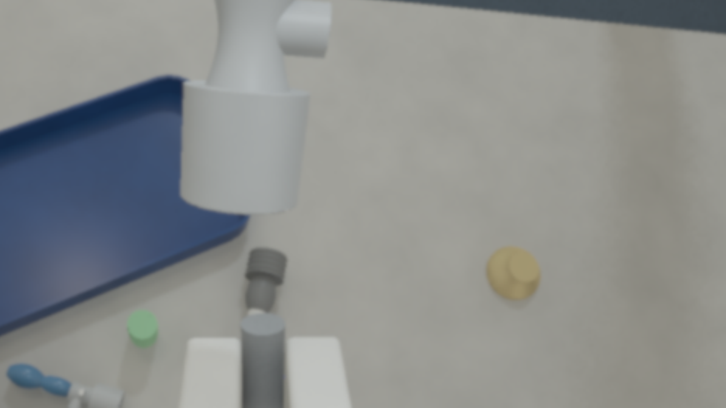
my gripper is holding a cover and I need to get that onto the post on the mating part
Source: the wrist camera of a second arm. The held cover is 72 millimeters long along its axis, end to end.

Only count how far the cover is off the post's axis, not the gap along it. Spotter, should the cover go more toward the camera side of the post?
No
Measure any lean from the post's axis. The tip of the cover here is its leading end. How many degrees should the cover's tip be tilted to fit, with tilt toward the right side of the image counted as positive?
5°
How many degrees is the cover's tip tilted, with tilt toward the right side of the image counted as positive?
-5°
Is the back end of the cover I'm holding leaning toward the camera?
No.
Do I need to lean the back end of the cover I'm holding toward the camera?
Yes.
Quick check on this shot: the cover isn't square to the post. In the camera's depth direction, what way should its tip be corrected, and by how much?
Away from the camera, 5°
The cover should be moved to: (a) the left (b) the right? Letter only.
b
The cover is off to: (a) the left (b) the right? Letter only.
a
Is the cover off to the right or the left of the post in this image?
The left
